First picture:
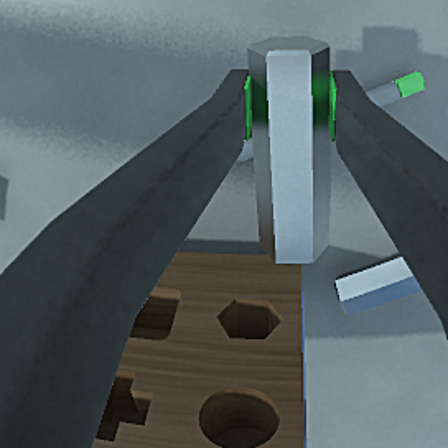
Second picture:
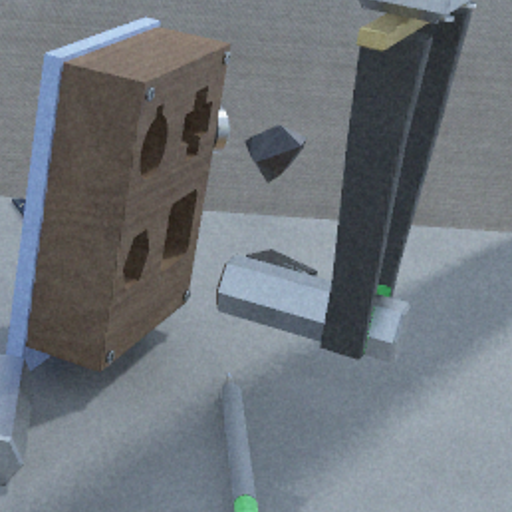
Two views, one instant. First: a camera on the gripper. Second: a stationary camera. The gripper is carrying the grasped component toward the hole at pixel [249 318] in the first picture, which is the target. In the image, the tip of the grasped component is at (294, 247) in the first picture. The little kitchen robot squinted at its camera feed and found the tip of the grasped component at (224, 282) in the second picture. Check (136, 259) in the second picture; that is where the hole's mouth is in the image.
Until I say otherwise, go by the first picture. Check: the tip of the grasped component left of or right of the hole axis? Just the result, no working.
Right

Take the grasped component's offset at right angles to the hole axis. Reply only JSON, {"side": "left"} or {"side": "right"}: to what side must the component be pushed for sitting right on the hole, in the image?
{"side": "left"}

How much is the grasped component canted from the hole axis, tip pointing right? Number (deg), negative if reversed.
2

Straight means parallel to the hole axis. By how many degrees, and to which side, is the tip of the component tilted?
2° to the right

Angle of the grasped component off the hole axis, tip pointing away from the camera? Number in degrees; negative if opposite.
0

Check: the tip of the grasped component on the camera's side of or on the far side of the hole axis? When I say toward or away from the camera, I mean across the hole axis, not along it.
Camera's side
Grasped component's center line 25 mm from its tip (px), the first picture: (292, 183)
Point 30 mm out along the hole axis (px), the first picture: (246, 261)
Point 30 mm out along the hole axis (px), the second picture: (204, 280)
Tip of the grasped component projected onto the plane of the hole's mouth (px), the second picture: (122, 250)
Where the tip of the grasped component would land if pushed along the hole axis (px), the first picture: (292, 335)

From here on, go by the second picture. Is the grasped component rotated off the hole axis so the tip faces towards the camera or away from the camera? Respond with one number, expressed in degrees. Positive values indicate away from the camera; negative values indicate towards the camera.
-2

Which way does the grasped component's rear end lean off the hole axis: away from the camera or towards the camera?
Away
